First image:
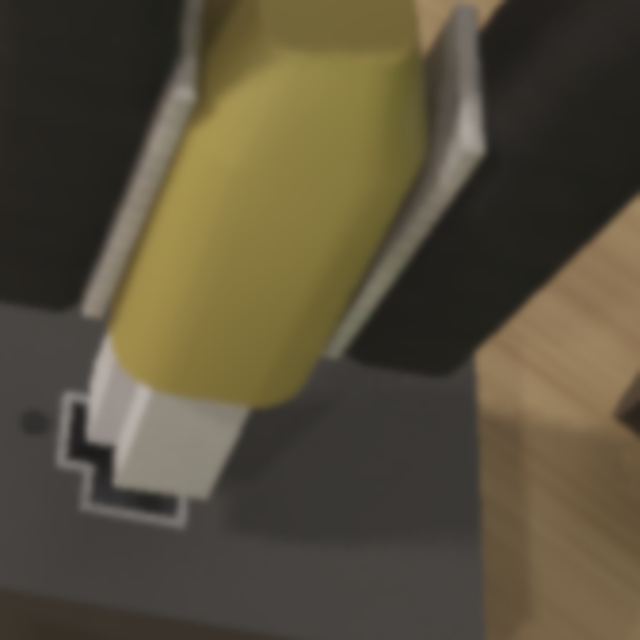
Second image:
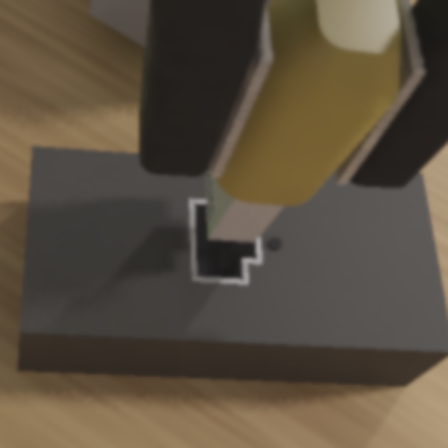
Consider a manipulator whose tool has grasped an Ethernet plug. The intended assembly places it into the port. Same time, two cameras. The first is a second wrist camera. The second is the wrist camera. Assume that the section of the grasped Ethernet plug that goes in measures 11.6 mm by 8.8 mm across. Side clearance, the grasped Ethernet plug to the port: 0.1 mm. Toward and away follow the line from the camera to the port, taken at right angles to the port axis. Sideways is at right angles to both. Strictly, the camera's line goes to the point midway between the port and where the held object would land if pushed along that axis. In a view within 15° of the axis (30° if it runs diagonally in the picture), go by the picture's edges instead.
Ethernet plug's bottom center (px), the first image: (163, 424)
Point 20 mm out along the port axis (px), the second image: (253, 171)
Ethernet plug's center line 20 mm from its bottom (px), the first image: (227, 265)
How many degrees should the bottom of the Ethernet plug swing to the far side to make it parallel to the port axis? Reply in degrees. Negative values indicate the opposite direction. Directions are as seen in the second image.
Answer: -1.7
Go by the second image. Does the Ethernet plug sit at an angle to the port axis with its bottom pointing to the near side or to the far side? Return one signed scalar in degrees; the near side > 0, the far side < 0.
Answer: -1.7
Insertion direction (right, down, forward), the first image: [-0.14, 0.47, 0.87]
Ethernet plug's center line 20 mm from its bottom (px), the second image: (276, 132)
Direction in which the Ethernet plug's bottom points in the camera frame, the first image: [-0.10, 0.53, 0.84]
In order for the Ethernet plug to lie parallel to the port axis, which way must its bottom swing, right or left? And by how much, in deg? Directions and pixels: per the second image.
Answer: 4.0° right
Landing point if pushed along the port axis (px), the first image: (138, 468)
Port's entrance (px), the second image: (218, 240)
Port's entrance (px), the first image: (139, 442)
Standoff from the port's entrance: 7.7 mm
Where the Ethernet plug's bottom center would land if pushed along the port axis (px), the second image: (216, 227)
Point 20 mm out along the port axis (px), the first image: (208, 314)
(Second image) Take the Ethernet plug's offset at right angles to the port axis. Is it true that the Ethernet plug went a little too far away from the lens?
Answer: Yes
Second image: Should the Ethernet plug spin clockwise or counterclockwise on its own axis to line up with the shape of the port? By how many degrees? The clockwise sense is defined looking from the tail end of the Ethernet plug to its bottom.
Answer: 0.8° clockwise
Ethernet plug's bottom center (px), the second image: (228, 202)
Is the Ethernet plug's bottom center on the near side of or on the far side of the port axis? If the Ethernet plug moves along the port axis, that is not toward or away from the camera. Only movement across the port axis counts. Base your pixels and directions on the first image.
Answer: Near side
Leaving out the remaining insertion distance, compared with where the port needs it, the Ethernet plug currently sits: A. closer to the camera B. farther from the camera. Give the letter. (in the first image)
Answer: A
